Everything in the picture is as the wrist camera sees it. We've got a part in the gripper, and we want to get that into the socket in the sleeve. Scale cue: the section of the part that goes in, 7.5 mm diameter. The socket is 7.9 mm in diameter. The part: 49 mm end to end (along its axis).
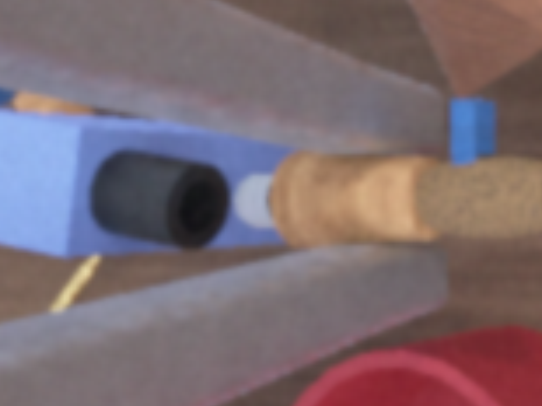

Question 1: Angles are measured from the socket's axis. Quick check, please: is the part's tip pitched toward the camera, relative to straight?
No
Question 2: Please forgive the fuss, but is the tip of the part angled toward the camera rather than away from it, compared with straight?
No
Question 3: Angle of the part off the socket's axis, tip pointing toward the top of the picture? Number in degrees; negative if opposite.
-10
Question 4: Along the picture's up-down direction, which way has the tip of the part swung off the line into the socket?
Downward
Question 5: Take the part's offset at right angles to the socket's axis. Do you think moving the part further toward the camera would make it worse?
No
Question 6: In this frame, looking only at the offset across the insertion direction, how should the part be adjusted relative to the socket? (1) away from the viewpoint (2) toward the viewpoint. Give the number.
2
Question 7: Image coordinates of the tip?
[250, 201]
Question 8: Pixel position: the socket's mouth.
[199, 207]
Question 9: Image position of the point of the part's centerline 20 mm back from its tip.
[370, 199]
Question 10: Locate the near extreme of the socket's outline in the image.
[179, 203]
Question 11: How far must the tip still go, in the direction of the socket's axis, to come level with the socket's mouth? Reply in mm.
6.0 mm
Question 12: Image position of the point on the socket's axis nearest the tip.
[233, 214]
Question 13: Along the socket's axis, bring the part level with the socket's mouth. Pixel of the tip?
[215, 194]
